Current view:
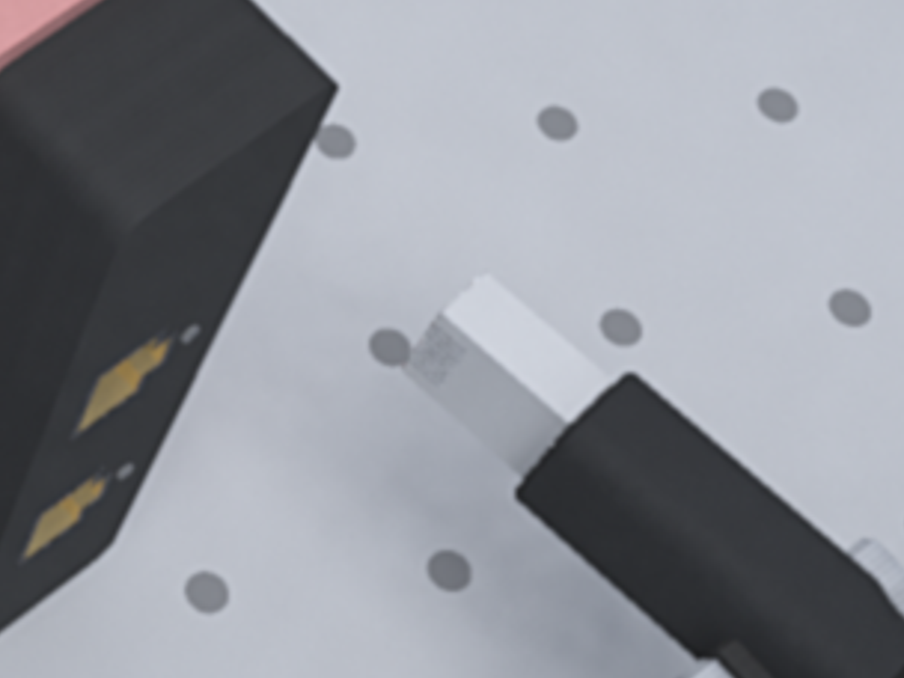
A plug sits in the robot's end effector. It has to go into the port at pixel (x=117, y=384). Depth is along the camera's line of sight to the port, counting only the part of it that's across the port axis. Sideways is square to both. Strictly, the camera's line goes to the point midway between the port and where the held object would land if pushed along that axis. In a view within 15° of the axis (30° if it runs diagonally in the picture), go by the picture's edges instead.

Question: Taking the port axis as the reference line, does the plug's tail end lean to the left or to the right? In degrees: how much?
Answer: 4° right
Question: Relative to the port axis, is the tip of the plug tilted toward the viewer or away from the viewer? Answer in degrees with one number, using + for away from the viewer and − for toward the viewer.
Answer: -3
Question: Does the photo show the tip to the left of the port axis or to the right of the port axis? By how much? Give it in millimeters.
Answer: 25.1 mm right
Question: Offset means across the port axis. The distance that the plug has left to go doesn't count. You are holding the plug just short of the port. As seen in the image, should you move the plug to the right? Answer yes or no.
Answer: No
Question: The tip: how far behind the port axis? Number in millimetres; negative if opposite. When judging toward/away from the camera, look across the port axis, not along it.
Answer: +22.9
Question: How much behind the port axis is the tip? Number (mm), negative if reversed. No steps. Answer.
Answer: +22.9
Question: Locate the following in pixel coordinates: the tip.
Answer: [441, 320]
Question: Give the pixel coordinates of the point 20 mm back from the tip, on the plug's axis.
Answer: [612, 470]
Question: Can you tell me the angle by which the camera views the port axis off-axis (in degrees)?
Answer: 78
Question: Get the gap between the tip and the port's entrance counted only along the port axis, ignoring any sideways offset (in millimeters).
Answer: 11.1
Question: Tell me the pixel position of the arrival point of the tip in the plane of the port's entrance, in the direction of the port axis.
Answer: [356, 235]
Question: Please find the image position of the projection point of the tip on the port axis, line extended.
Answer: [203, 478]
